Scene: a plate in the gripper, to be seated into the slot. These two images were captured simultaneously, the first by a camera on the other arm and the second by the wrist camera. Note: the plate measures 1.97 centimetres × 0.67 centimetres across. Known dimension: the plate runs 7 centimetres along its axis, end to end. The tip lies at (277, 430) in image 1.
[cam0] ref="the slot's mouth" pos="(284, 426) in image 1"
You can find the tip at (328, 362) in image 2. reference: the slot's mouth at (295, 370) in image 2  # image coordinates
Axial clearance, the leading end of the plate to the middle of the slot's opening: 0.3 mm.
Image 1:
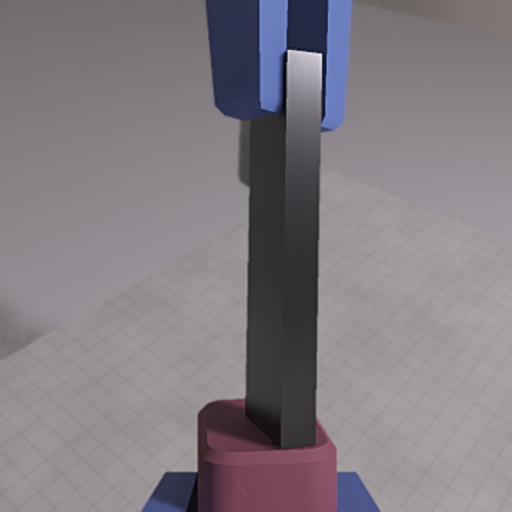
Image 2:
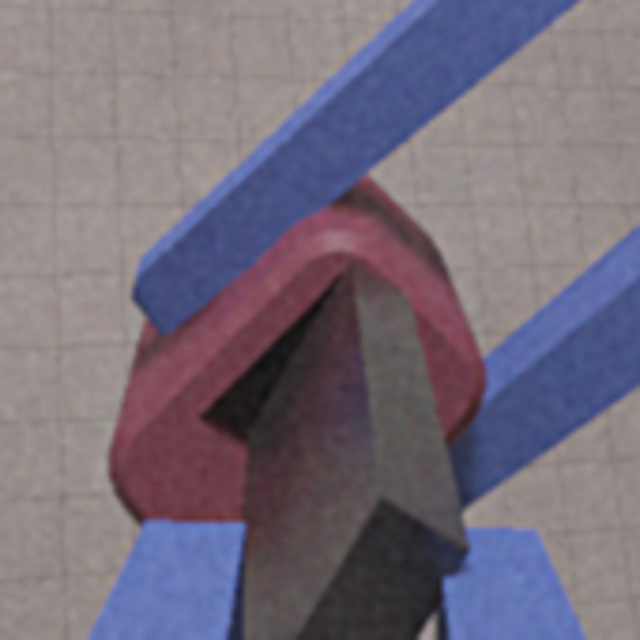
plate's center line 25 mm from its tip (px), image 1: (280, 299)
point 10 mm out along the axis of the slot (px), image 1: (284, 375)
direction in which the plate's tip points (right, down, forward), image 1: [-0.02, 1.00, -0.02]
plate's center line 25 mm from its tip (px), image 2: (332, 439)
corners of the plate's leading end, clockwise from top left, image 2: (351, 259), (408, 294), (305, 466), (248, 431)
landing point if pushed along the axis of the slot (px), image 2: (328, 361)
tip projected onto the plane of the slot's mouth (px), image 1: (277, 431)
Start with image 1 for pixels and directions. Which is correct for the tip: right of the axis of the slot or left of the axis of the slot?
left
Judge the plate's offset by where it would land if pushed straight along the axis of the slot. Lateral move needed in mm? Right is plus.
1.3 mm
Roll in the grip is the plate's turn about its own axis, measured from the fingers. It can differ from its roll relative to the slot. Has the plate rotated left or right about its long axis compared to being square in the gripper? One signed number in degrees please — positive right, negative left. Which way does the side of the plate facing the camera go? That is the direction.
-30.4
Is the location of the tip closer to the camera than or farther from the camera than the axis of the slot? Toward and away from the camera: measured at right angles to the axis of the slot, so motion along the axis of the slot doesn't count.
closer
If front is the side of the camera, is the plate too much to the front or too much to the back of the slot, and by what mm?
Too much to the front, 3.1 mm.
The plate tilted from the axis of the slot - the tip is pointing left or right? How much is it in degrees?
1.1 deg left
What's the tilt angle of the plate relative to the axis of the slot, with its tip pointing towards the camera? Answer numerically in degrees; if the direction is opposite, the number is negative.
0.2
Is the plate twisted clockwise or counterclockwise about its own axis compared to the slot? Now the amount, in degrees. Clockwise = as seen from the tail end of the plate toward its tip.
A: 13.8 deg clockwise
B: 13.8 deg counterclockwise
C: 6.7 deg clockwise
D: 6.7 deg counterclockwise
B
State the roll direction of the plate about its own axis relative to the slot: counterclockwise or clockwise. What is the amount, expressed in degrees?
13.8 deg counterclockwise
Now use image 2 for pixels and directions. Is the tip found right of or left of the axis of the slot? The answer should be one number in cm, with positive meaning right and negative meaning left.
0.33
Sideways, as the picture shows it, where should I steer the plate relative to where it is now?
Further left
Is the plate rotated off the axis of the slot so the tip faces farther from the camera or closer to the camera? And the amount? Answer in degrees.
0.8 deg farther
